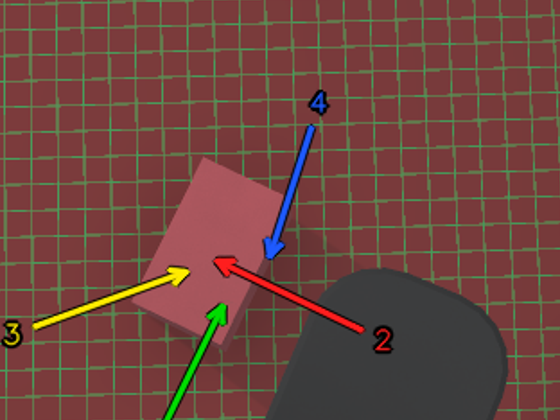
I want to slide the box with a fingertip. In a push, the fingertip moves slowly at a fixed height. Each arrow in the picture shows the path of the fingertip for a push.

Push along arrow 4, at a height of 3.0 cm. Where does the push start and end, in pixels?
From (311, 127) to (269, 255)

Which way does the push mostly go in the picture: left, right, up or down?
down

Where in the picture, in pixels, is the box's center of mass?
(215, 257)

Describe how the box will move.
It slides, and turns clockwise by about 35° (seen from above).
